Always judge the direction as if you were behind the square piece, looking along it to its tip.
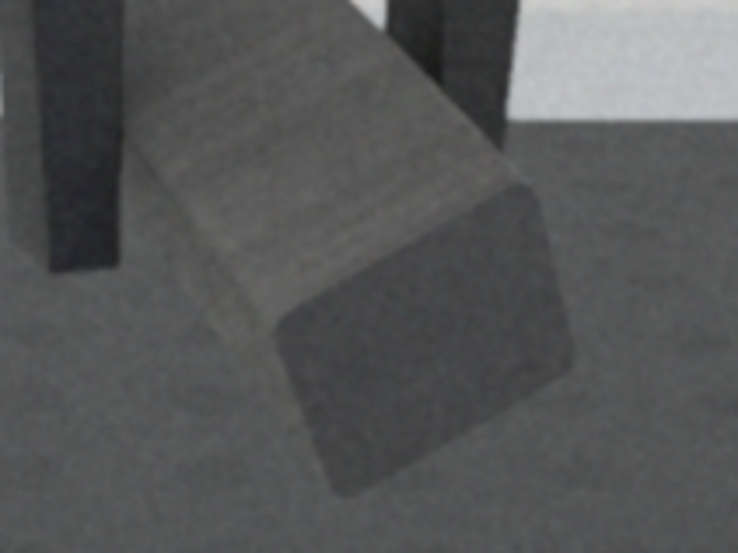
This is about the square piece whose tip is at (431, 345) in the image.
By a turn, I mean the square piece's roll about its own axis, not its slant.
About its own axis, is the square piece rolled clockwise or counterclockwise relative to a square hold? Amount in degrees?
Clockwise, 27°

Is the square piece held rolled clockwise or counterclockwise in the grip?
Clockwise

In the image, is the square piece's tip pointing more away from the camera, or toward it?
Toward
